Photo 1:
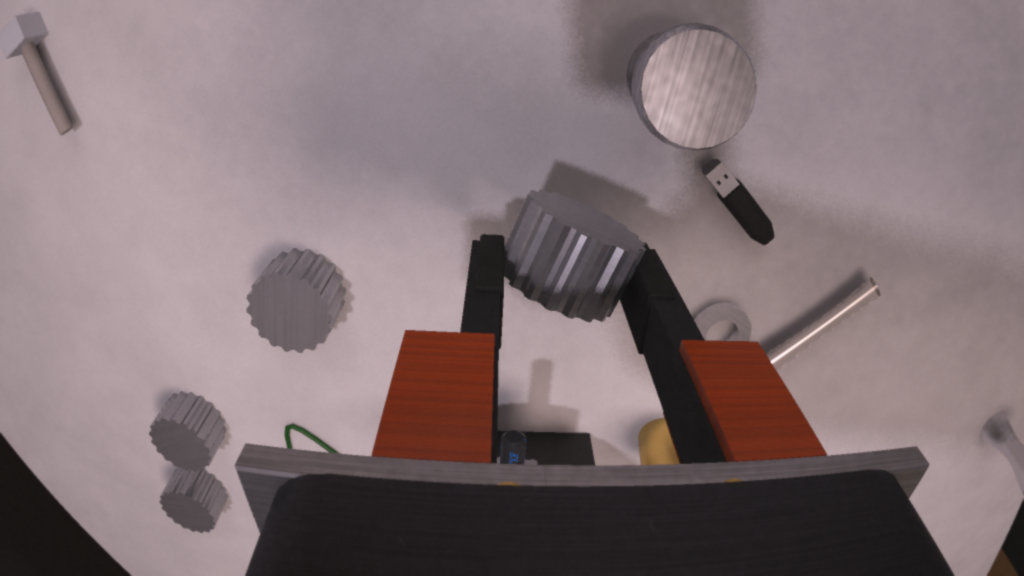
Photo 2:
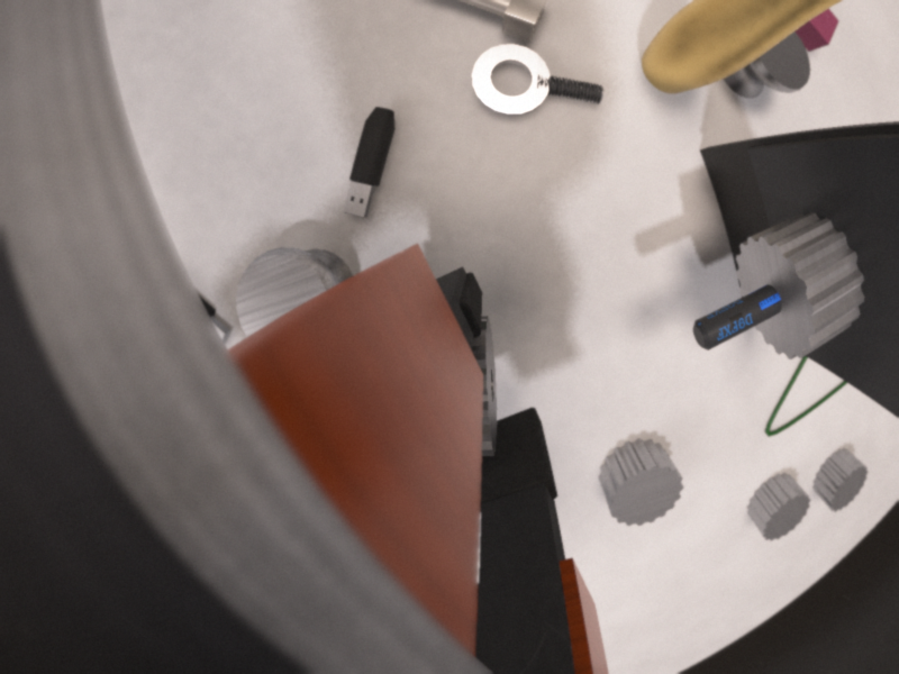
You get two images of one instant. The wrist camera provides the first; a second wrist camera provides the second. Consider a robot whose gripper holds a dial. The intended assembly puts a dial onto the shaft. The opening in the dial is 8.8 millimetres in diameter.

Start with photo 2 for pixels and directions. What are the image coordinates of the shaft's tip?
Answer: [698, 336]
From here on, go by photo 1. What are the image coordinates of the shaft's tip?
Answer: [514, 436]
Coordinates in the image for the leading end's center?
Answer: [555, 286]
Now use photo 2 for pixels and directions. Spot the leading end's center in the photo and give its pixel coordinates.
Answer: [492, 385]
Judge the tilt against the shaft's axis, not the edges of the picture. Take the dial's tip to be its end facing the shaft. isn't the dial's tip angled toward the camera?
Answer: no
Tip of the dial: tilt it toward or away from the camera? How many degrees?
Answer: Toward, 6°
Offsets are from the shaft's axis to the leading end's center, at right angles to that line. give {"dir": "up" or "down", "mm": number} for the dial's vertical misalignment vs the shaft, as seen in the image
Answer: {"dir": "up", "mm": 9.5}
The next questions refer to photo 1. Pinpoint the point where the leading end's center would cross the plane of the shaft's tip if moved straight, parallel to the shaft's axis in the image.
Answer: [540, 429]
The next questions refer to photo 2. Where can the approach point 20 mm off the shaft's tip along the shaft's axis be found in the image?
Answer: [631, 368]
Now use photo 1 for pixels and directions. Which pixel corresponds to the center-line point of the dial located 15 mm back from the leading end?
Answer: [577, 240]
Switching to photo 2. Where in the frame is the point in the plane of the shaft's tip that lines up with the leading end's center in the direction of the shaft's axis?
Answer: [684, 302]
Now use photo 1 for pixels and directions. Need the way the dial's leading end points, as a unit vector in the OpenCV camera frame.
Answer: [-0.38, 0.84, 0.38]
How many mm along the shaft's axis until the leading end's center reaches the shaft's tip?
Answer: 54.5 mm
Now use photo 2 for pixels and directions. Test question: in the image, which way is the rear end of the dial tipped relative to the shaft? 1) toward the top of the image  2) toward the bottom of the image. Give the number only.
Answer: 1
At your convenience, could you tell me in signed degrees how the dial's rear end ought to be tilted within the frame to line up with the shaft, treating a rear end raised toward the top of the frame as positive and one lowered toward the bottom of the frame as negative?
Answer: -19°
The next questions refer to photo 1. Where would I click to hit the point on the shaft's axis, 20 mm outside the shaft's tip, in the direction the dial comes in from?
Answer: [517, 389]
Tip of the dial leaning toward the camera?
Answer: Yes
